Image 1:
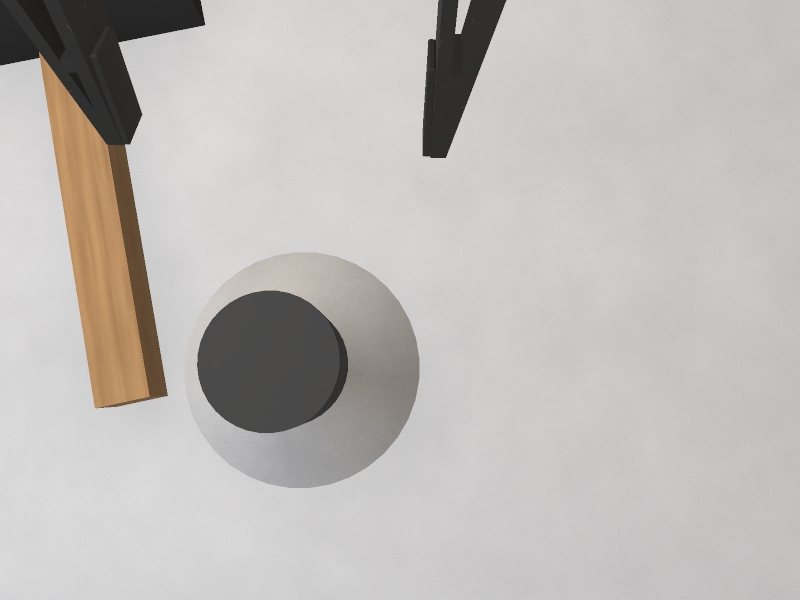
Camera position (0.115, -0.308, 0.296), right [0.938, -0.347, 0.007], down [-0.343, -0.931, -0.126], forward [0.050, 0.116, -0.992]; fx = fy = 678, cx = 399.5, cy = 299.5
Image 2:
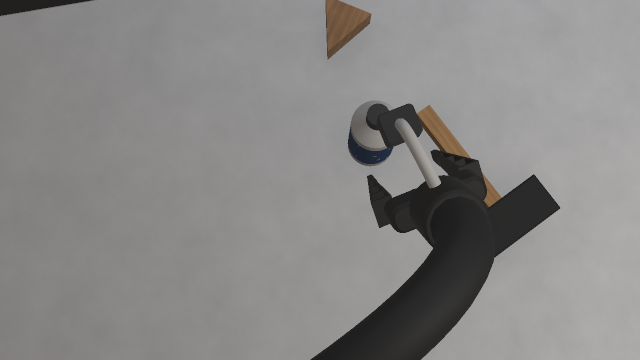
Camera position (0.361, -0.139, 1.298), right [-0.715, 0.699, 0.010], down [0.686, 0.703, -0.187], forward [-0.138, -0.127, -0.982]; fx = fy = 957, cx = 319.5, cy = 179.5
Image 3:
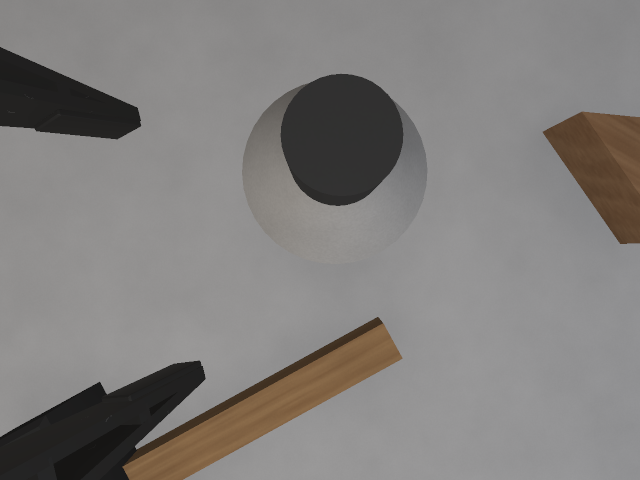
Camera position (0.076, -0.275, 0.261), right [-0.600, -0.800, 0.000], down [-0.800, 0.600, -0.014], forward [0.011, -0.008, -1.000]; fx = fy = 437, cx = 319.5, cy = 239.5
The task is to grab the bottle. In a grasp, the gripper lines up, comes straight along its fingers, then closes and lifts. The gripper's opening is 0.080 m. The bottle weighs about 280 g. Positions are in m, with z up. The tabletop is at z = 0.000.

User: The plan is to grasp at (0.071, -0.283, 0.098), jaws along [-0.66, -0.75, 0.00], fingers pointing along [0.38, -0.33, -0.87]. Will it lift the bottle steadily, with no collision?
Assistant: No.
